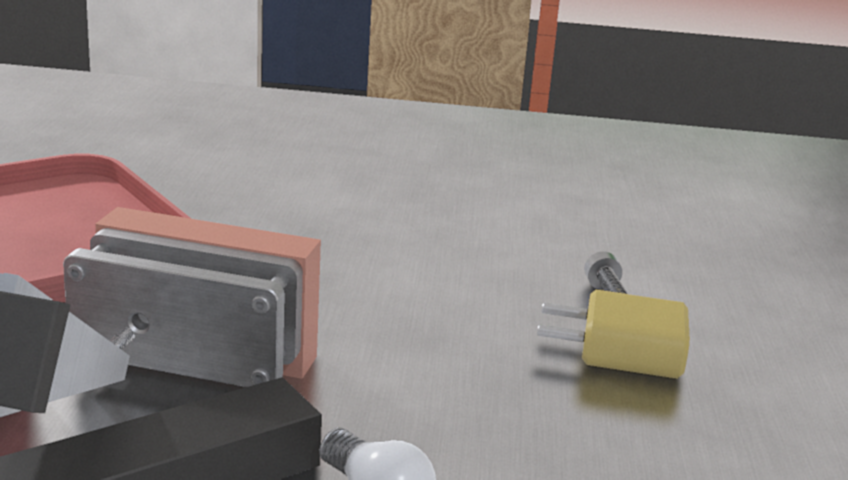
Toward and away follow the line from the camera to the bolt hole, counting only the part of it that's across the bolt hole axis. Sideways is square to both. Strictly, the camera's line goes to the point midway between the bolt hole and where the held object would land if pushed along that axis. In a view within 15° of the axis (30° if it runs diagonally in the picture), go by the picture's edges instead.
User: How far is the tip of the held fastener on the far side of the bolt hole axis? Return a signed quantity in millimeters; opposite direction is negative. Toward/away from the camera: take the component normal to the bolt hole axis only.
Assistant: -0.5
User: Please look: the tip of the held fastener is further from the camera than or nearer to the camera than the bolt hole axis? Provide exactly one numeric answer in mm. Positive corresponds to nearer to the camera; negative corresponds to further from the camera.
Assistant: 0.5
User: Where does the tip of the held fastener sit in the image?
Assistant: (128, 334)
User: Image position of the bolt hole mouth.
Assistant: (138, 323)
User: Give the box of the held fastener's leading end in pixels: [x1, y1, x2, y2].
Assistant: [122, 327, 135, 340]
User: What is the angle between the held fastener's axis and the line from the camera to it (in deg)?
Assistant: 40 deg
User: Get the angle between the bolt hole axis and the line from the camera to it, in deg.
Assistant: 38 deg
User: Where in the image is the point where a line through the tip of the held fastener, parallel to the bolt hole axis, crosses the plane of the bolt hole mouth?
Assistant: (140, 322)
